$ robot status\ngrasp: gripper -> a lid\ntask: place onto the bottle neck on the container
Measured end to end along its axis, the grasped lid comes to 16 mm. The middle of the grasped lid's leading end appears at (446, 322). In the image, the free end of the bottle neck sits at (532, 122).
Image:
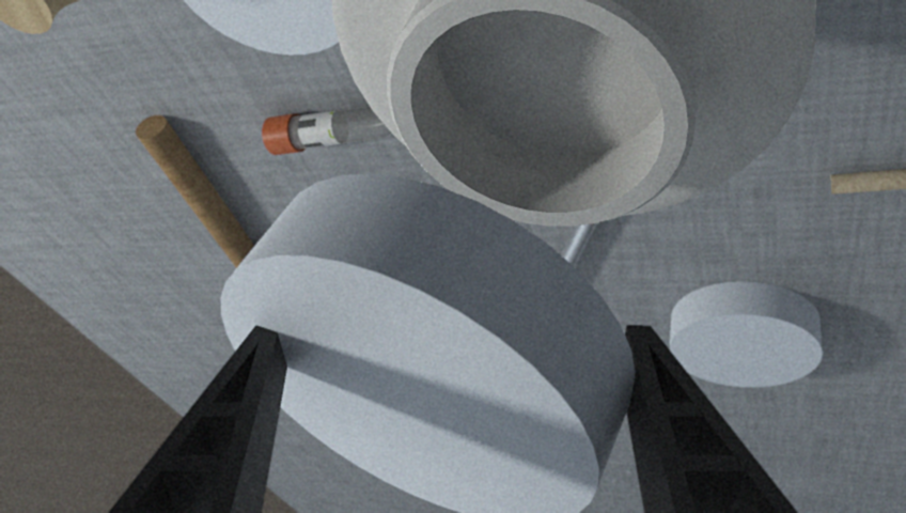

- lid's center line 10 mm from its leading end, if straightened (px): (428, 375)
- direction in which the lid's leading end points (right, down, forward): [0.43, -0.70, 0.58]
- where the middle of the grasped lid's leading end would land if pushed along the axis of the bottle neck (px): (501, 162)
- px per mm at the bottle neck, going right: 5.8
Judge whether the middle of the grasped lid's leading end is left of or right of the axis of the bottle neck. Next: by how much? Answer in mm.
left, 3.0 mm
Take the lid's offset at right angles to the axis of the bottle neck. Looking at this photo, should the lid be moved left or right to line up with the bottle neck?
It should be moved right.
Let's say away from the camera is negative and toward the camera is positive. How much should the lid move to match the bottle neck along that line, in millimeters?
+11.7 mm
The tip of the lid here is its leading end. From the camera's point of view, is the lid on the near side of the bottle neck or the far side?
The far side.
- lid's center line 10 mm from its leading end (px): (417, 372)
